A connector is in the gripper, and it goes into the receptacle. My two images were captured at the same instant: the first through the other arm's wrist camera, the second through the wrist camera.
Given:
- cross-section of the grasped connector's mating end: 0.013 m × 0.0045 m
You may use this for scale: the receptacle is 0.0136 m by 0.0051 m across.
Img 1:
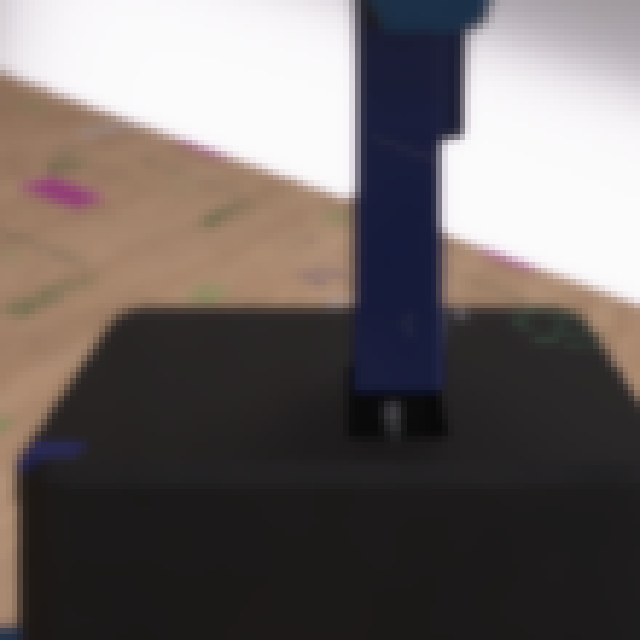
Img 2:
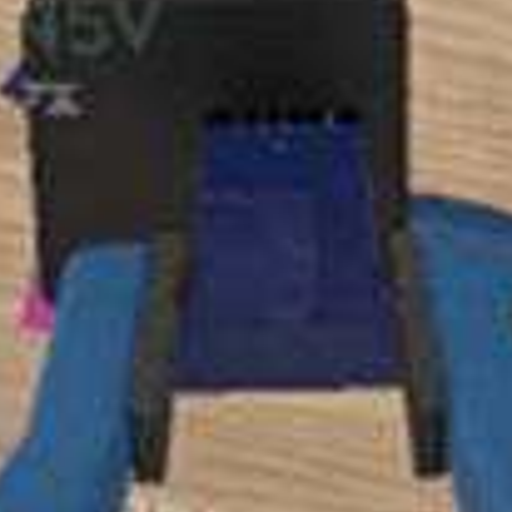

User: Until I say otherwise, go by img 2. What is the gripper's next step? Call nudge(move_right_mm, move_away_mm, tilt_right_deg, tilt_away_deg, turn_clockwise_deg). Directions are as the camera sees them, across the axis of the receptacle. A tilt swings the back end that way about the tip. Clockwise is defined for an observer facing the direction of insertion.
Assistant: nudge(0.0, 0.0, 0, 0, 0)
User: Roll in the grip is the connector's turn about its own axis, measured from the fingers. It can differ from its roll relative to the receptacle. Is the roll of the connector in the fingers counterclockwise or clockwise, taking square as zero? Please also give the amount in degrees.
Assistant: 0.0°
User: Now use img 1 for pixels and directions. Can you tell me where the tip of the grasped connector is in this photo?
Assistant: (394, 360)
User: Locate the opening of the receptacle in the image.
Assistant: (394, 398)
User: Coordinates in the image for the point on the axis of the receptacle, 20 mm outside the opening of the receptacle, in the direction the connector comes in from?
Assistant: (395, 23)
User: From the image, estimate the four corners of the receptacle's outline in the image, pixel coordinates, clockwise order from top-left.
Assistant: (346, 363), (434, 363), (451, 439), (345, 439)
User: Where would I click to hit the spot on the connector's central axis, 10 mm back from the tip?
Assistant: (394, 174)
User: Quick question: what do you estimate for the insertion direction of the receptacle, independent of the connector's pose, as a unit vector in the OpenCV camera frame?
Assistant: [0.00, 0.99, 0.10]
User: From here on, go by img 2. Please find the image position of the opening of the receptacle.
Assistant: (284, 135)
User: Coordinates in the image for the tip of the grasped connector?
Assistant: (284, 148)
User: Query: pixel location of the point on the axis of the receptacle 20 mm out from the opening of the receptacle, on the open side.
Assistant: (287, 279)
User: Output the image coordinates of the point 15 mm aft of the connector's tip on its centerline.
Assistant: (286, 254)
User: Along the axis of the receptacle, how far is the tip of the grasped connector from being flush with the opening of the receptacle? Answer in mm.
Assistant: 2.1 mm
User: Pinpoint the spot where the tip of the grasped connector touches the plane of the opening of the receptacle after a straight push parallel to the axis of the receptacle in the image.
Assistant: (284, 135)
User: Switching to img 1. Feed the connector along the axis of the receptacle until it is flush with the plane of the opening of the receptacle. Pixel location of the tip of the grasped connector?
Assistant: (394, 398)
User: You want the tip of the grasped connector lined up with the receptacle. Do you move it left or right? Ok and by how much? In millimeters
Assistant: 0.0 mm
